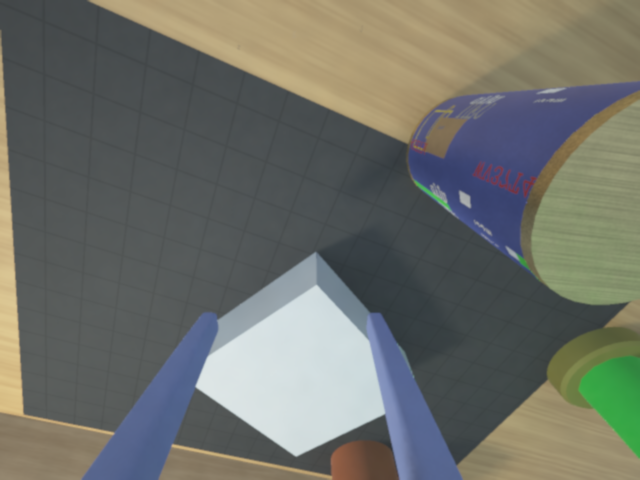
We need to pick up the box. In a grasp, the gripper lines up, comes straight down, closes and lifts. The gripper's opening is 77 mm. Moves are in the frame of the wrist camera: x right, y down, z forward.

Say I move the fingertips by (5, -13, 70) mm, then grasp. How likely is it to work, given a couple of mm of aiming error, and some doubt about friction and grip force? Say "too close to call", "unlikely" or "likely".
unlikely
